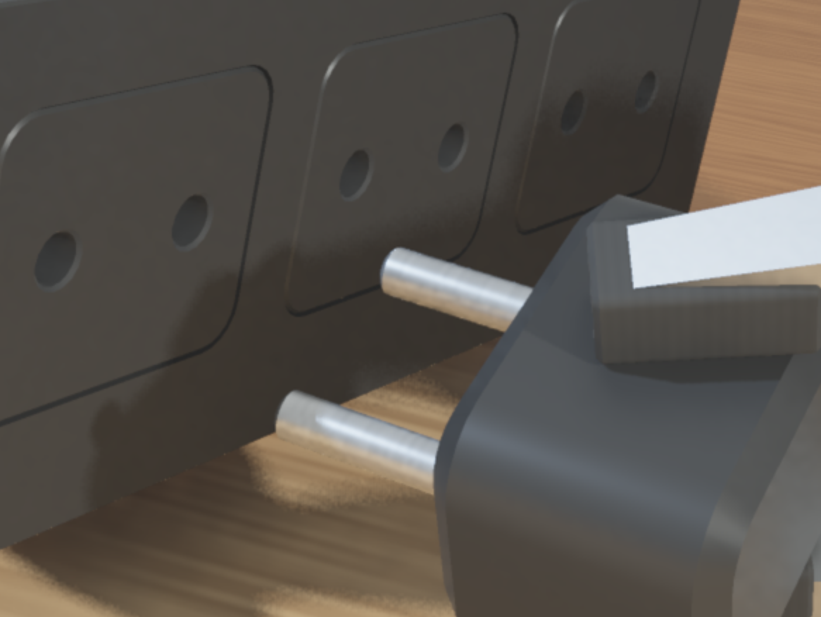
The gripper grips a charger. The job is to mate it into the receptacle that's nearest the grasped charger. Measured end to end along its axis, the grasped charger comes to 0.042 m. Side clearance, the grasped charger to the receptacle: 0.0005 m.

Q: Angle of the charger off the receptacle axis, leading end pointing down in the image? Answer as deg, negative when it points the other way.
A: 6
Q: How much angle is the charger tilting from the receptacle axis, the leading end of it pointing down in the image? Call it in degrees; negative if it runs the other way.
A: 6
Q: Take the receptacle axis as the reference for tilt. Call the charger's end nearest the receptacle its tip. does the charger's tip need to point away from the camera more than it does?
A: yes
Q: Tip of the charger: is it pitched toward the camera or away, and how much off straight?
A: Toward, 6°
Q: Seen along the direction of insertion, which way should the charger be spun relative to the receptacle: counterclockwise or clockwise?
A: It should be spun clockwise.
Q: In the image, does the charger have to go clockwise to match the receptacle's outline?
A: Yes.
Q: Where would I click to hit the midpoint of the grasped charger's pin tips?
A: [338, 339]
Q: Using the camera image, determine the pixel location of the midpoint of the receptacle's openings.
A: [128, 240]
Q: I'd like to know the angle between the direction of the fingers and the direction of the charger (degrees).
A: 27°
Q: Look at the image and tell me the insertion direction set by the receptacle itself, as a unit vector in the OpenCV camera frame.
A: [-0.77, -0.31, 0.56]
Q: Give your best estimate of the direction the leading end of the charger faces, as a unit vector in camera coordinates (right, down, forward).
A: [-0.85, -0.24, 0.46]
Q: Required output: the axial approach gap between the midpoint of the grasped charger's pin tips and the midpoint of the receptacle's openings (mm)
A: 25 mm
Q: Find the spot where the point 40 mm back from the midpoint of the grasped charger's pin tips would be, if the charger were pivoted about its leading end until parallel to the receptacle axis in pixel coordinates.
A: [747, 532]
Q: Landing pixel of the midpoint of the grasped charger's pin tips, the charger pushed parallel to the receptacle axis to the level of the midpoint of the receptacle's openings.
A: [128, 240]
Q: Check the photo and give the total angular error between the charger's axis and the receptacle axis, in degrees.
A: 8°
